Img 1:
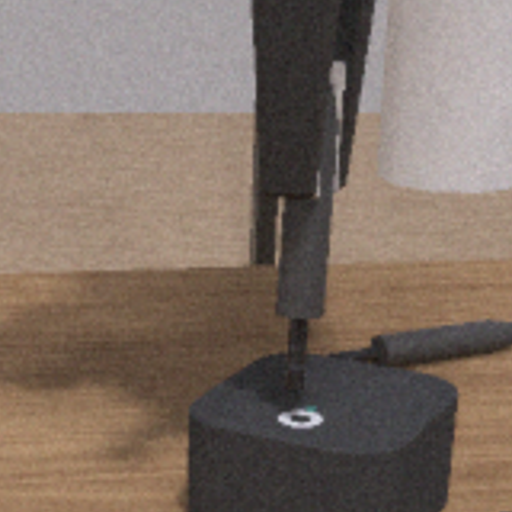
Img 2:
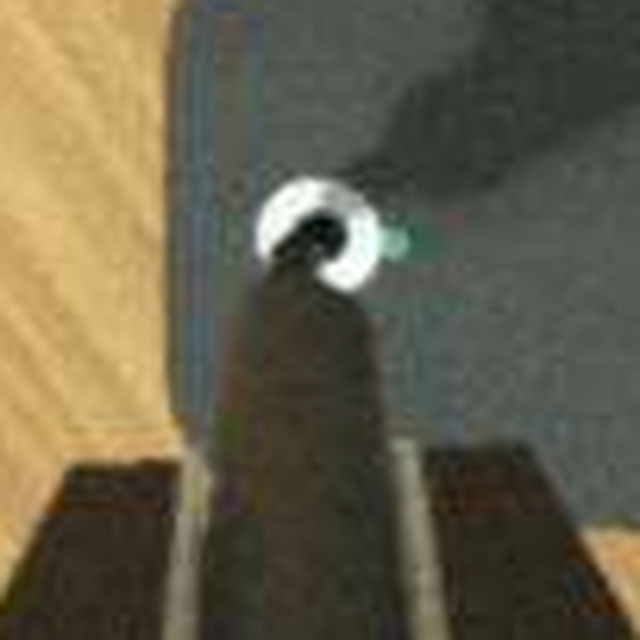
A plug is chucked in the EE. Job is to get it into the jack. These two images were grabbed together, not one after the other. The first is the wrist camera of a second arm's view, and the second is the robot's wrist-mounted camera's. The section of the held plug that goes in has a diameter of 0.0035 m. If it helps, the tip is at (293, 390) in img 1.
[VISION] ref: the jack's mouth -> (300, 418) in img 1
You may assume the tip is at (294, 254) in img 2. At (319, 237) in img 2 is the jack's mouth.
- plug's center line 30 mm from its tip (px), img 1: (306, 224)
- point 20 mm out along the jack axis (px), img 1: (306, 314)
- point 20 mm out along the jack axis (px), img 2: (286, 373)
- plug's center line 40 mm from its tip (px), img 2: (304, 599)
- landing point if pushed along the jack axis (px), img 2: (303, 220)
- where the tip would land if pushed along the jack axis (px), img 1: (292, 419)
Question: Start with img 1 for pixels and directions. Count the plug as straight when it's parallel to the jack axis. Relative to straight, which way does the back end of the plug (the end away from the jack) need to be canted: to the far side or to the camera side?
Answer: Camera side
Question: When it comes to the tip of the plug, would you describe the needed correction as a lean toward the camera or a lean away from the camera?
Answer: Away
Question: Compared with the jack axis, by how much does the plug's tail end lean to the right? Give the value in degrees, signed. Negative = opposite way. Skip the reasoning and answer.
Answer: 1
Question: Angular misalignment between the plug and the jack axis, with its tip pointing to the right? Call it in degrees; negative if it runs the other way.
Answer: -1
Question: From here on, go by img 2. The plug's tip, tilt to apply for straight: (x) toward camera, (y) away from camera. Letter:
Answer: x
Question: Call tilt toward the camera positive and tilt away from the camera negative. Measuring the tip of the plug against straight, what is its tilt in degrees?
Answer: -3°
